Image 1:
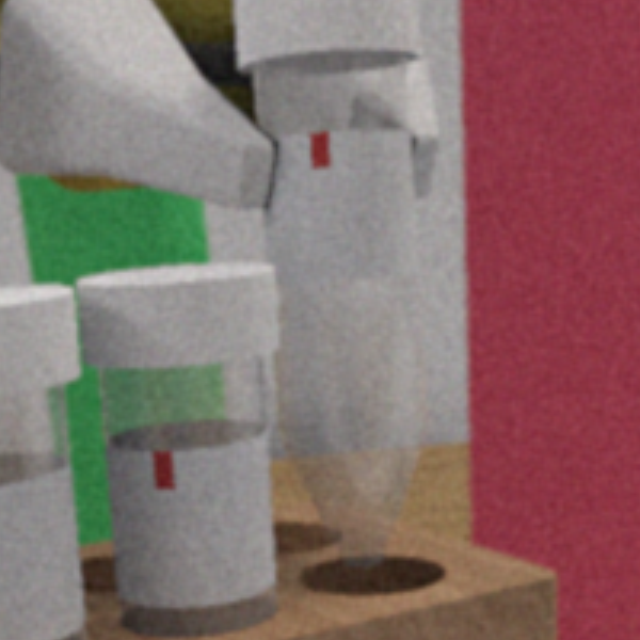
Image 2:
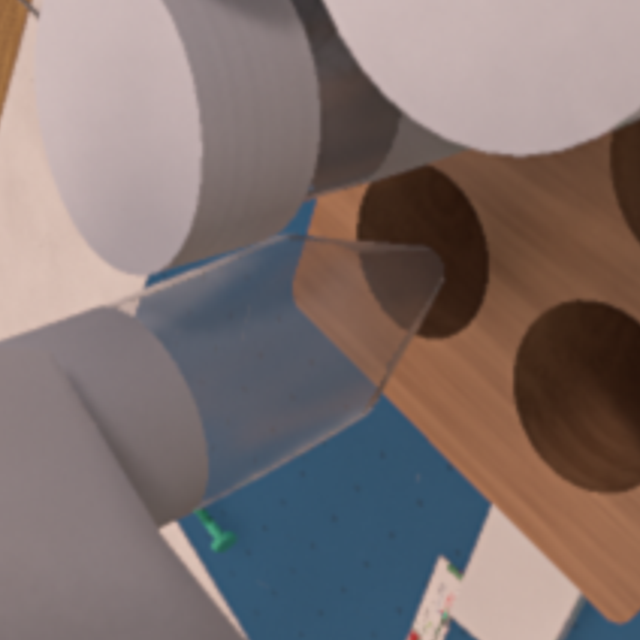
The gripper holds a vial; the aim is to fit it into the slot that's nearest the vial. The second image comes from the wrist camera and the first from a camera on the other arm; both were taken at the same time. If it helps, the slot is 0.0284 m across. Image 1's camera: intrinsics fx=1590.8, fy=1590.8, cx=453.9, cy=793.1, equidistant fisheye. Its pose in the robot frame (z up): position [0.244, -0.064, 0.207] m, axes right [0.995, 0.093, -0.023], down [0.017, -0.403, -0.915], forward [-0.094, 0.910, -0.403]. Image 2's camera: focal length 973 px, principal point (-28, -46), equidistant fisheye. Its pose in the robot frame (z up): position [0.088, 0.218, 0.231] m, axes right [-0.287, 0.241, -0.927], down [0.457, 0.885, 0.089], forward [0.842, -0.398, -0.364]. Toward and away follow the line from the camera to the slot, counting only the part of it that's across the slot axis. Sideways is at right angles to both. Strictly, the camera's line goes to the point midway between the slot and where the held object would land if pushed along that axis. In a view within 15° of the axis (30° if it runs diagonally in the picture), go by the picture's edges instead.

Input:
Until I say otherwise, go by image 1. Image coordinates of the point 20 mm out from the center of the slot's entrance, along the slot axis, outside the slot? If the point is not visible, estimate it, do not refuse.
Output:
(367, 471)

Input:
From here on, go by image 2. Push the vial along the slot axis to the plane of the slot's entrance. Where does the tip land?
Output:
(433, 265)

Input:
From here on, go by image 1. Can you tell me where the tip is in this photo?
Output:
(362, 562)

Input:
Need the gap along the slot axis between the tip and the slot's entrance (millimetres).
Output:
1.6

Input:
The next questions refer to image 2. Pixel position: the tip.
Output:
(426, 268)

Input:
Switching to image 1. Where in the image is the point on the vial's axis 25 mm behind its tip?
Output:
(353, 432)

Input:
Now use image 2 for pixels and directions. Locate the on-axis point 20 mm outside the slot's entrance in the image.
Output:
(321, 288)

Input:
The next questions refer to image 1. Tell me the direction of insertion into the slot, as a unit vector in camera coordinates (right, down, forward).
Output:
[0.02, 0.91, 0.40]

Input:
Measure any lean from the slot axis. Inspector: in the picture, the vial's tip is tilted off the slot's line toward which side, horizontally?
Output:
Right

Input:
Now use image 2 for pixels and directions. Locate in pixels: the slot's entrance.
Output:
(418, 251)

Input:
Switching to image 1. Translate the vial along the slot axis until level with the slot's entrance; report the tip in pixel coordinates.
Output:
(363, 570)

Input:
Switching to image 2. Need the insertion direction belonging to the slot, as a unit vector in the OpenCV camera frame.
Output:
[0.93, -0.09, 0.36]

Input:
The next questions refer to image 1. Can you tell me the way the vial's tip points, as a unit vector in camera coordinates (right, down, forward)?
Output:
[0.06, 0.95, 0.32]

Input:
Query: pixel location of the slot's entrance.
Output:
(371, 574)

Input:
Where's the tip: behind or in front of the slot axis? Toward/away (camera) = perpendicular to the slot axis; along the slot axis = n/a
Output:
Behind

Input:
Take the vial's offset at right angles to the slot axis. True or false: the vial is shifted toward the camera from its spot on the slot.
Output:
False

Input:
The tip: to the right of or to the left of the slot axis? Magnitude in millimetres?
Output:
1.6 mm left

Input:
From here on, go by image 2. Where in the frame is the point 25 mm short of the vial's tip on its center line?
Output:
(309, 331)
